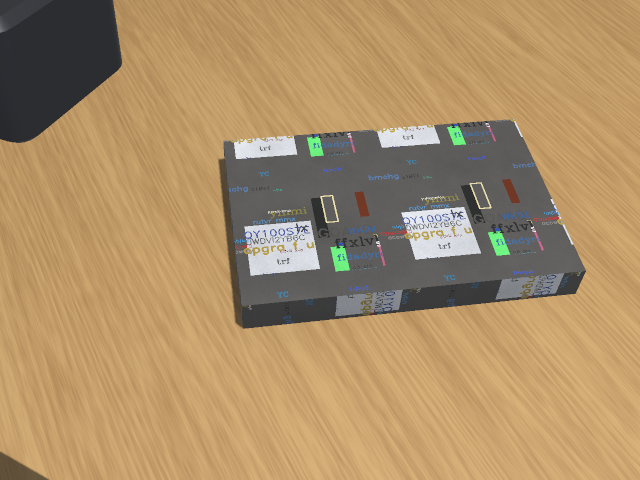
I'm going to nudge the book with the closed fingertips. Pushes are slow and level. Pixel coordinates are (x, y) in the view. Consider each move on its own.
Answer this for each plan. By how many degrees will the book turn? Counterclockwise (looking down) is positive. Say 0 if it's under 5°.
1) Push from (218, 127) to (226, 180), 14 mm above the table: 15
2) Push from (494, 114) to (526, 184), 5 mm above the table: -25
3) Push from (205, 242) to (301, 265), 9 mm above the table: 15
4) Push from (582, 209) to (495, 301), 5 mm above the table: -33
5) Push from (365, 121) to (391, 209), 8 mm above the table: 0
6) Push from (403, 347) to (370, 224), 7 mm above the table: -17
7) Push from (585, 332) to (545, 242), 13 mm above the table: 15
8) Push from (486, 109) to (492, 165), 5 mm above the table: -18
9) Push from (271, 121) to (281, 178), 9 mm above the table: 17
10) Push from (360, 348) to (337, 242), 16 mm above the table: -19
